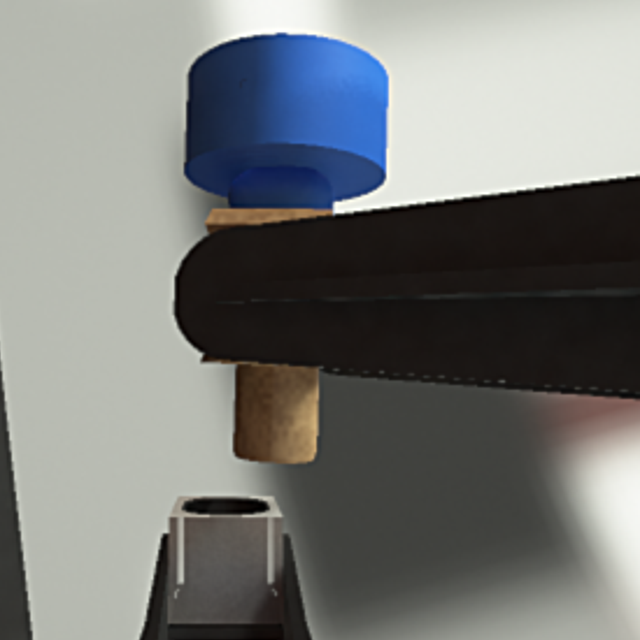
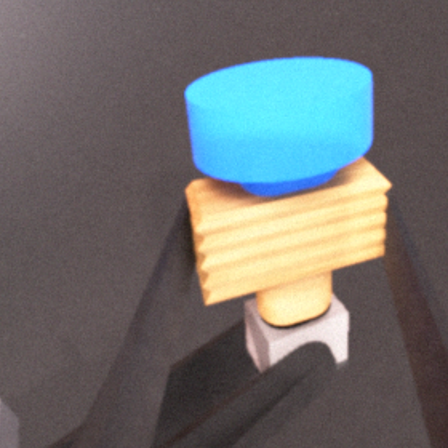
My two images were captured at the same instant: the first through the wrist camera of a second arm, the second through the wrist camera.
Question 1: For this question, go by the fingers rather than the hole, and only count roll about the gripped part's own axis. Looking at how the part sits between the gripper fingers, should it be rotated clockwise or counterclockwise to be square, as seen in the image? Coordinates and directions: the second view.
Clockwise
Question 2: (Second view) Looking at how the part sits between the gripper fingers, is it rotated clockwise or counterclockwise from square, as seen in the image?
Counterclockwise
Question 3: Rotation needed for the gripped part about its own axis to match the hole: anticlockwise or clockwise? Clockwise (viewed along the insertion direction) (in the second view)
Anticlockwise
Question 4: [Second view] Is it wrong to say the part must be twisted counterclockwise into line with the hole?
No
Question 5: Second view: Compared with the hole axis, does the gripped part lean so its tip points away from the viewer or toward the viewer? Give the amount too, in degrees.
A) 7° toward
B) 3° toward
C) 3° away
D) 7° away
C
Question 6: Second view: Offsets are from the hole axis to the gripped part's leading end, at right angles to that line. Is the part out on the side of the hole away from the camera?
No
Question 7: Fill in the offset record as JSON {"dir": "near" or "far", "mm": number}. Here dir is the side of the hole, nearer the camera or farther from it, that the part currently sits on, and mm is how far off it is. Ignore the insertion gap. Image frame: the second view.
{"dir": "near", "mm": 11.4}
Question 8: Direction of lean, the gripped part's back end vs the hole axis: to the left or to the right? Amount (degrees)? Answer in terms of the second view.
Left, 2°
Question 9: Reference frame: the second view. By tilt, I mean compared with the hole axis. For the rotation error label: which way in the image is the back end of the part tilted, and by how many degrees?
Left, 2°
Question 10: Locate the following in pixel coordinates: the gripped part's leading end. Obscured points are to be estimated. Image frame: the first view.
(275, 454)
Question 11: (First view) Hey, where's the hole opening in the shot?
(225, 505)
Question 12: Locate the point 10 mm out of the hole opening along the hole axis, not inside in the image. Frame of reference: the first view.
(225, 457)
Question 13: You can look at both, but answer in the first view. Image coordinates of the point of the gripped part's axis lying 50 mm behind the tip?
(283, 214)
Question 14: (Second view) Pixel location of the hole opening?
(295, 306)
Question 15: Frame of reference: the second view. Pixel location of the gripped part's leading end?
(294, 302)
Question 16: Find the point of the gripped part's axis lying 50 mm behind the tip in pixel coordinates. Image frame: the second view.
(286, 166)
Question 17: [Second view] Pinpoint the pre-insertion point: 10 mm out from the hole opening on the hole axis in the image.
(294, 282)
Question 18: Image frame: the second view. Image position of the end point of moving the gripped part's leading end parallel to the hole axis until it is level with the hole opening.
(295, 330)
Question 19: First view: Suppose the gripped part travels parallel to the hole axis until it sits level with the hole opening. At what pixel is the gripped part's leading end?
(275, 509)
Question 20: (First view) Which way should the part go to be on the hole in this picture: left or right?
left
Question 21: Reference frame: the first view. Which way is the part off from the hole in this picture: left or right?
right
